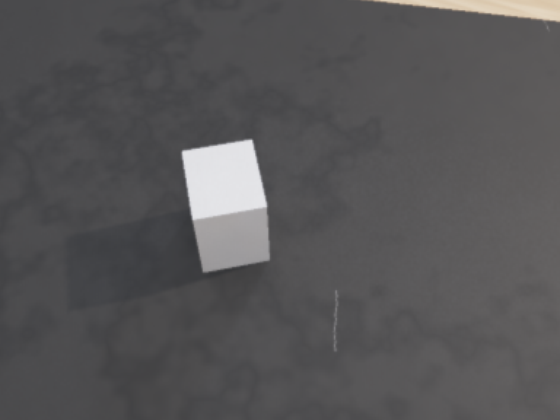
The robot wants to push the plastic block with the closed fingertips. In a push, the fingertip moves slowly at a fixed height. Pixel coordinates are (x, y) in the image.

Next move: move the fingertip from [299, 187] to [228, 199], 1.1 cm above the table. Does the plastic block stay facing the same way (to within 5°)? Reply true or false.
false
